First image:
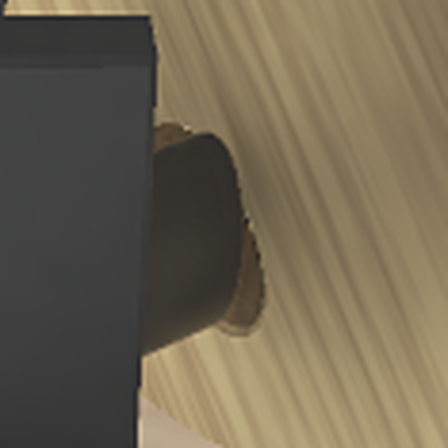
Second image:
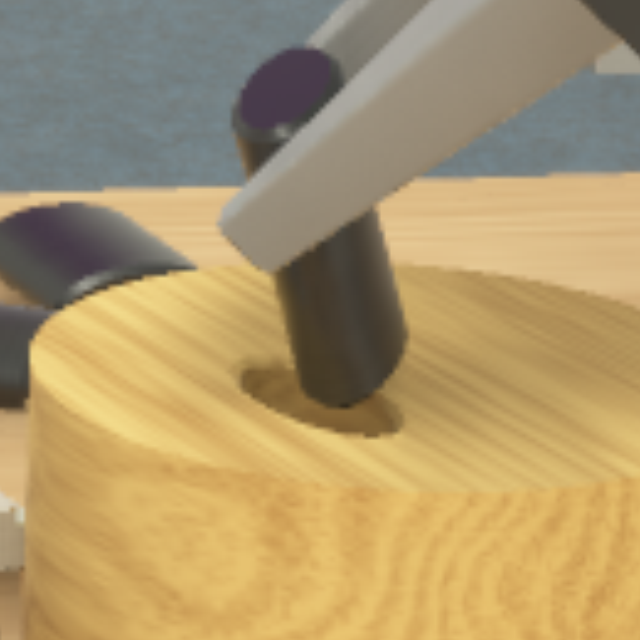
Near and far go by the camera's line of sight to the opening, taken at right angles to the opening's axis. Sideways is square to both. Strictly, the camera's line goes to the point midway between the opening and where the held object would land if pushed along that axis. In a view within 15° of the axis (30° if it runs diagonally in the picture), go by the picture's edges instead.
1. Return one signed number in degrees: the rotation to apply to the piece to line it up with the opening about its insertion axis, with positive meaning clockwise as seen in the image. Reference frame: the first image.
-37
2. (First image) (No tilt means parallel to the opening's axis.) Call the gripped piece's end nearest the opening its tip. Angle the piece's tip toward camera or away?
away
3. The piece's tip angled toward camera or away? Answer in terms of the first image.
toward
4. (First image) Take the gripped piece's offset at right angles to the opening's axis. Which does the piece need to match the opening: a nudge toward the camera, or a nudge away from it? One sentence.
It needs a nudge away from the camera.
